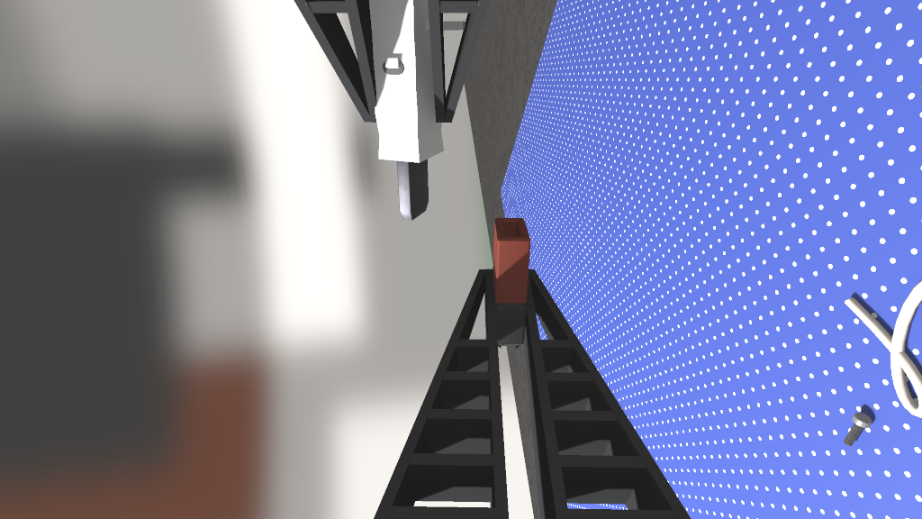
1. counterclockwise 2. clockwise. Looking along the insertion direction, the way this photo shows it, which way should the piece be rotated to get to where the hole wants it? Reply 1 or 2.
1
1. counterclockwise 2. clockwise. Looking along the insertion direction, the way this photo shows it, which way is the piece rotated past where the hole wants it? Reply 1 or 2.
2
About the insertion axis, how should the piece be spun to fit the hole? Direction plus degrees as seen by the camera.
CCW 20°
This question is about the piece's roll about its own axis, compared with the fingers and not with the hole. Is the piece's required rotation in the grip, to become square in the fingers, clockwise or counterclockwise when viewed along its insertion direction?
Counterclockwise
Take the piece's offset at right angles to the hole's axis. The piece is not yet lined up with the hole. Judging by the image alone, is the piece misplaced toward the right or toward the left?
Toward the left
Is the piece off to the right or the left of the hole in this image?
The left
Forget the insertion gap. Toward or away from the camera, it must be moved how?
Toward the camera
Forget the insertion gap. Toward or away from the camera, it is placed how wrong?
Too far away from the camera
